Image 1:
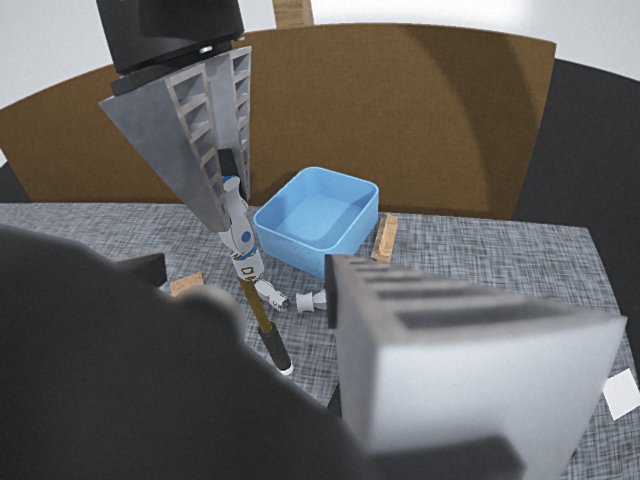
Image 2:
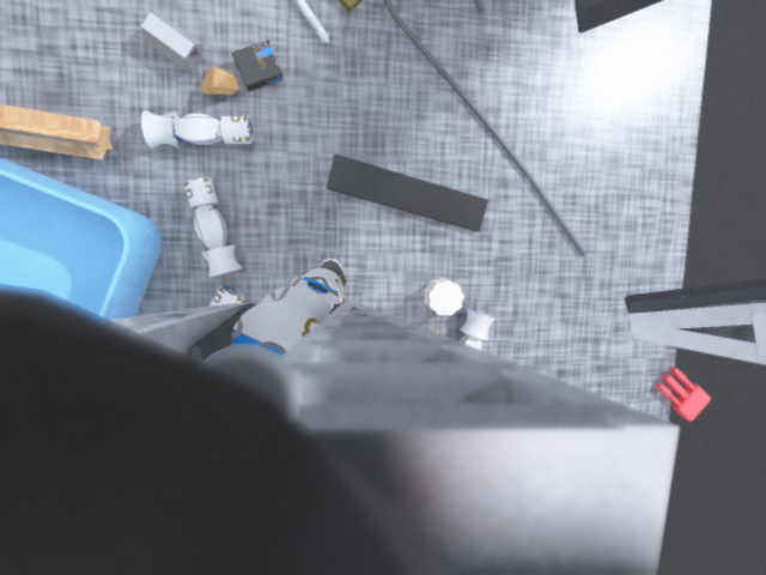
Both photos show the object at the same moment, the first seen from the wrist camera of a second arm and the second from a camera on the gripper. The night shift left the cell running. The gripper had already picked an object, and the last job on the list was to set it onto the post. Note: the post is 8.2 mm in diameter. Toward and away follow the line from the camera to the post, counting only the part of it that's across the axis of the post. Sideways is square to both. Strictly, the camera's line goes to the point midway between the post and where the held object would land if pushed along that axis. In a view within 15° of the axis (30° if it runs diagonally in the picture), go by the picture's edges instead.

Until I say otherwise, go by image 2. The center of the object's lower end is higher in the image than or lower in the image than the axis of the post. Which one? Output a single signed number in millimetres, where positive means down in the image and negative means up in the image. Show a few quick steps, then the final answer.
Leading end at (321, 290), post at (333, 300)
Gap along the axis ≈ 1.6 mm
Pushed straight on, it lands at (321, 290)
Its miss has a component of 10.4 px up in the image
Scale that way ≈ 2.71 px/mm
Offset = 10.4 / 2.71 = 3.8 mm
Answer: -3.8

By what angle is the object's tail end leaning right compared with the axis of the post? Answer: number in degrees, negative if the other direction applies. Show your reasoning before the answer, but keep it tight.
Leading end at (321, 290)
50 mm back along its center line: (289, 334)
If it were straight, that would be at (318, 316)
The difference has a component of 29.5 px left
At about 4.19 px/mm, that's 29.5 / 4.19 = 7.0 mm
Its tail end leans asin(7.0 / 50) = 8° that way, so its leading end points right
Answer: -8

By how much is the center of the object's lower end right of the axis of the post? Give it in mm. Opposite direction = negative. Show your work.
Leading end at (321, 290), post at (333, 300)
Gap along the axis ≈ 1.6 mm
Pushed straight on, it lands at (321, 290)
Its miss has a component of 11.7 px left
Scale that way ≈ 2.76 px/mm
Offset = 11.7 / 2.76 = 4.2 mm
Answer: -4.2

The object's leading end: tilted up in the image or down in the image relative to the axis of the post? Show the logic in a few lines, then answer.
Leading end at (321, 290)
50 mm back along its center line: (289, 334)
If it were straight, that would be at (318, 316)
The difference has a component of 16.9 px down in the image
At about 4.05 px/mm, that's 16.9 / 4.05 = 4.2 mm
Its tail end leans asin(4.2 / 50) = 5° that way, so its leading end points up in the image
Answer: Up
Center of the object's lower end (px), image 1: (251, 271)
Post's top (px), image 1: (244, 277)
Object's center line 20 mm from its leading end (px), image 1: (241, 246)
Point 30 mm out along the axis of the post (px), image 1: (230, 244)
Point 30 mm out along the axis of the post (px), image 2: (334, 315)
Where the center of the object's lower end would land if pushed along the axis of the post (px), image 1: (251, 272)

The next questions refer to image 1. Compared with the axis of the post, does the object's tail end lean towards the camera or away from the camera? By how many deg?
Away, 9 degrees

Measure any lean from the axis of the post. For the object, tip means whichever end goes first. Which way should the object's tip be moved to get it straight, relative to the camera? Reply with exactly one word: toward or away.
away
